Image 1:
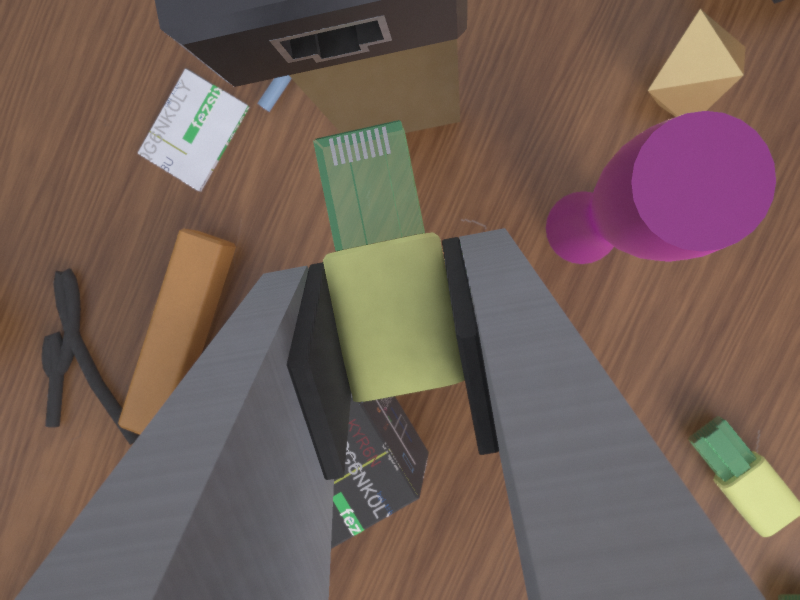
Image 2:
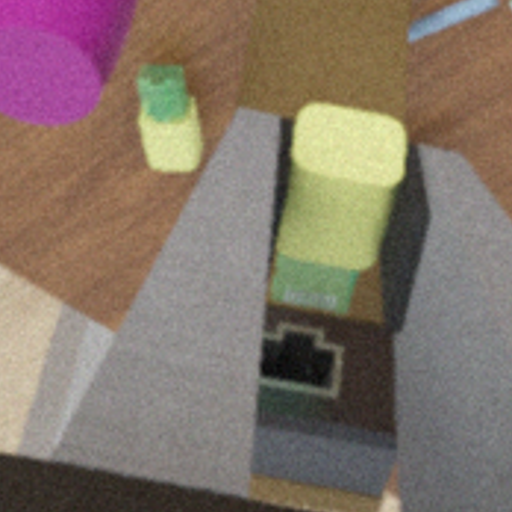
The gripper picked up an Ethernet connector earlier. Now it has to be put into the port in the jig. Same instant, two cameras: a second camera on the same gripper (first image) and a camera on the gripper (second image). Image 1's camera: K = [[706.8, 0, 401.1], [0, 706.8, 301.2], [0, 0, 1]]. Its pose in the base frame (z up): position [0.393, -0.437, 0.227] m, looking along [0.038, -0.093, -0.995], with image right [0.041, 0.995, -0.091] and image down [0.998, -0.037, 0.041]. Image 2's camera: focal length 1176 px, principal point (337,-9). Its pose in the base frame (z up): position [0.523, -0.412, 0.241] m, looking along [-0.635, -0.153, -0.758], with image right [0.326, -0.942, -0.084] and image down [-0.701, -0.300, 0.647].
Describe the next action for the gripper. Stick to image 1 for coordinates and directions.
Shift the Ethernet connector 1.2 mm left and 6.5 mm toward the camera. Then guide it straight in.

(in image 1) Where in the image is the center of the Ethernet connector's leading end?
(359,134)

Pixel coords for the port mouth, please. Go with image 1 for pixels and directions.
(333,40)

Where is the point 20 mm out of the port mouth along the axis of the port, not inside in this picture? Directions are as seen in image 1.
(362,200)

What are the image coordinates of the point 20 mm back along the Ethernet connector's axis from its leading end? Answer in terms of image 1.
(389,281)

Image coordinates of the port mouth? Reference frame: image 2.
(296,363)

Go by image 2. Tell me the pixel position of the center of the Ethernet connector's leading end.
(310,289)

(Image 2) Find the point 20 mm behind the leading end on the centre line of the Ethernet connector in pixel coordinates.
(332,208)

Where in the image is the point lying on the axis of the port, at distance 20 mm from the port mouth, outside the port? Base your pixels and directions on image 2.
(320,289)

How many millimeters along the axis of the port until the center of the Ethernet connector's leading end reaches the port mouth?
10.5 mm

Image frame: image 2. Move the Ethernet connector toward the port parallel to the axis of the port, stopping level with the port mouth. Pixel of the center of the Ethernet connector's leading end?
(298,326)

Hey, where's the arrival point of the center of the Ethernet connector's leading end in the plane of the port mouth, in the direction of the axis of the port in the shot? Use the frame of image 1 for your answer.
(345,55)
